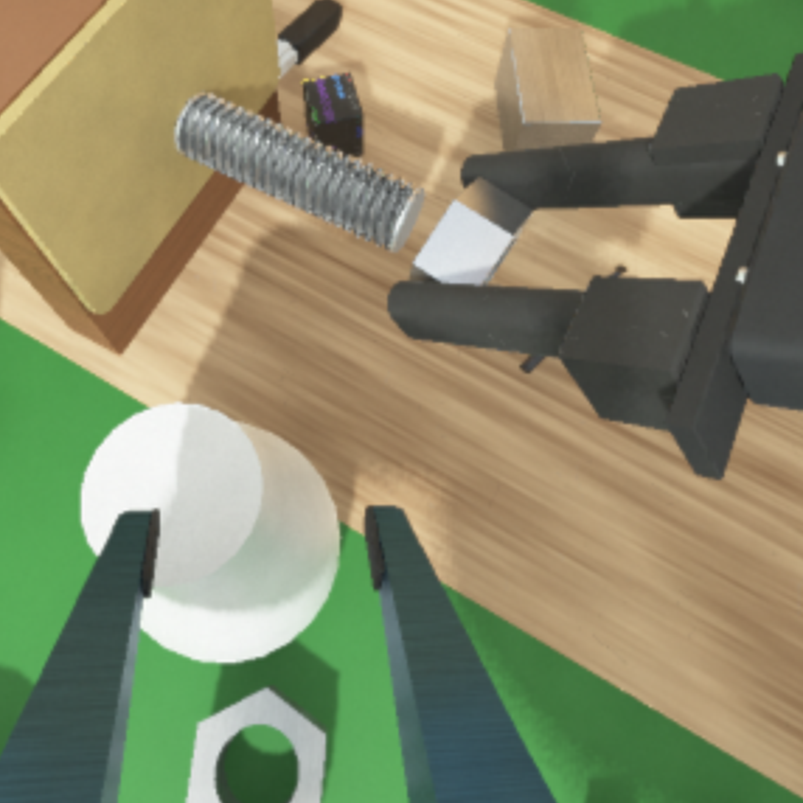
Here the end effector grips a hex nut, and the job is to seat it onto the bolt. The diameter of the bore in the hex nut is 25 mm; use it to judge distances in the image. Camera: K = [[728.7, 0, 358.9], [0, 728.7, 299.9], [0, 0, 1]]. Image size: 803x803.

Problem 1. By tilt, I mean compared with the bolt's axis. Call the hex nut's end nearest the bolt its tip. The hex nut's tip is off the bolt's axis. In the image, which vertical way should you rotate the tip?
Down
